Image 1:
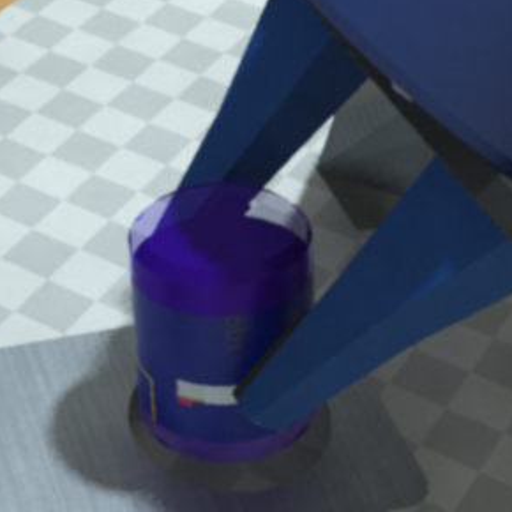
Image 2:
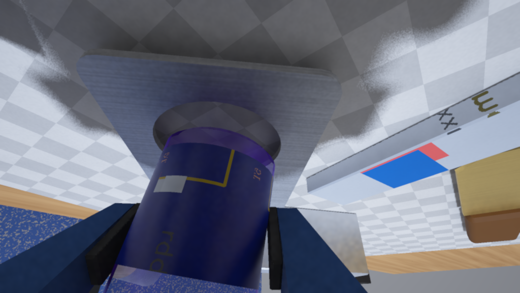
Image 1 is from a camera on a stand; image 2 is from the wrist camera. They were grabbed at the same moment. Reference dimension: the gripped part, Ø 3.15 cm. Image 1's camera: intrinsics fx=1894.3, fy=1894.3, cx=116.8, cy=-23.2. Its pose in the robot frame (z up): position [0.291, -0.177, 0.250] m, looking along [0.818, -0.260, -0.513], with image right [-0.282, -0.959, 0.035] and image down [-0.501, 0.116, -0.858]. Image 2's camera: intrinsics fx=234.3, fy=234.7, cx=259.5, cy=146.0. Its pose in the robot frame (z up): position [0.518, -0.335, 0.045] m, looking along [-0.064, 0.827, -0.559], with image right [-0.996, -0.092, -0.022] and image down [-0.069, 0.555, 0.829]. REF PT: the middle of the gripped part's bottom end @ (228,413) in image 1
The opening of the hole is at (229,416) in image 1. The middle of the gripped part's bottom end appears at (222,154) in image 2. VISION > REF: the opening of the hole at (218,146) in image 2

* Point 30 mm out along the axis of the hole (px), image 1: (241,287)
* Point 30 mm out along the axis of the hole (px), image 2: (202,256)
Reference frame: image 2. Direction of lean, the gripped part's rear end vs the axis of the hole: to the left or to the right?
Left
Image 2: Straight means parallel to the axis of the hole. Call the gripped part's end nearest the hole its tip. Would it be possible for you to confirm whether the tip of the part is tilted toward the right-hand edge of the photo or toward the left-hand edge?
It is tilted toward the right-hand edge.
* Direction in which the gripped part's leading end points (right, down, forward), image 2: [0.15, -0.85, 0.51]
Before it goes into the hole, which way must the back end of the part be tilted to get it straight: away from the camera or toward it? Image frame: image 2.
The back end must be tilted 4.6° toward the camera.
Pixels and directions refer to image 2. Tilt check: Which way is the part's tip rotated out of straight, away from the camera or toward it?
The tip is rotated 4.6° toward the camera.
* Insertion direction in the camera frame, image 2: [0.02, -0.83, 0.56]
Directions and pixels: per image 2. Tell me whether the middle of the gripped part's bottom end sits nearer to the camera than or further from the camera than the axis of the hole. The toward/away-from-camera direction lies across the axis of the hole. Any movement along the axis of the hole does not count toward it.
Further
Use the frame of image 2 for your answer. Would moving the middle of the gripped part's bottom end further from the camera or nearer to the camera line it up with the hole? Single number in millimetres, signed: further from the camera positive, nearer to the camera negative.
-0.8
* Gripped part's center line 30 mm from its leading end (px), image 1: (221,272)
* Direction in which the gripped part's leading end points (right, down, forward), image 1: [0.06, 0.90, 0.42]
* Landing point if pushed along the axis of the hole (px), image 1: (227,422)
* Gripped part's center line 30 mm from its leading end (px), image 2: (192,267)
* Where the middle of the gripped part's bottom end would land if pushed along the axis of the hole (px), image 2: (223,148)
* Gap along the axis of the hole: 2.3 mm
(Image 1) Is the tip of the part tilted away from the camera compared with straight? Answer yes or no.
no
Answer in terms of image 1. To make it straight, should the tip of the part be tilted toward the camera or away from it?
The tip should be tilted 5.3° away from the camera.
